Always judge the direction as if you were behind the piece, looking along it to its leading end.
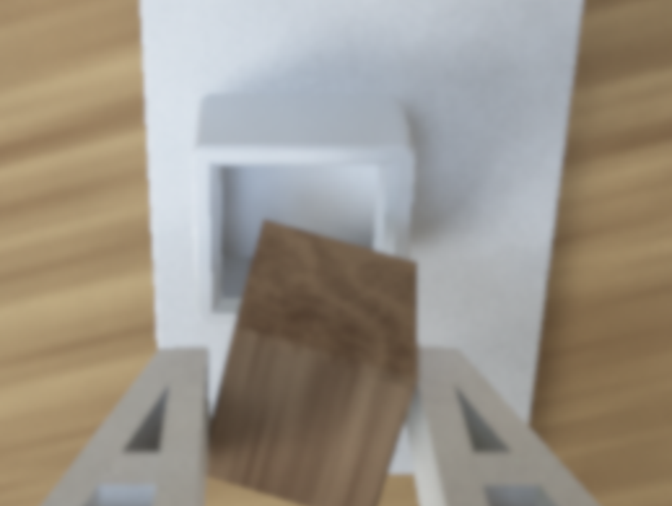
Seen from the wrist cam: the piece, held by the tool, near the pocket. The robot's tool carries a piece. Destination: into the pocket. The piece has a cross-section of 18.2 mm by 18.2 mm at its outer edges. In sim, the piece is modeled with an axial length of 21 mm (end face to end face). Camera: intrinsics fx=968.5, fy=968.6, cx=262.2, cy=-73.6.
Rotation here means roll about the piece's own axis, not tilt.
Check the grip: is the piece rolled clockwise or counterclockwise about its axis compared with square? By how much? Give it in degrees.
Clockwise, 13 deg

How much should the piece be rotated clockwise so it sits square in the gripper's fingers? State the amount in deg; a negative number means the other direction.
-13
